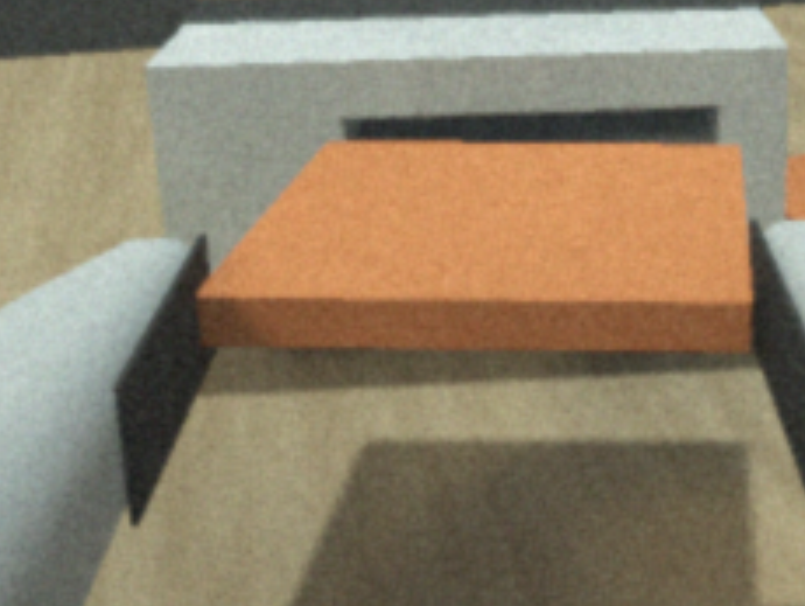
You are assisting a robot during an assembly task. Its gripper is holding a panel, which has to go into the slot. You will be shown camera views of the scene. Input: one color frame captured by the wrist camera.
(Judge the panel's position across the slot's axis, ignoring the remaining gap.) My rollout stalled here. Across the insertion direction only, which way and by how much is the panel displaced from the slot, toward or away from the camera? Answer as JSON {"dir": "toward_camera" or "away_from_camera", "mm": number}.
{"dir": "toward_camera", "mm": 3.2}

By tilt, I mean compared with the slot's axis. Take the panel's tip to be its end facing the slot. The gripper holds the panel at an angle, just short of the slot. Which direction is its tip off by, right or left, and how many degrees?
Right, 7 degrees
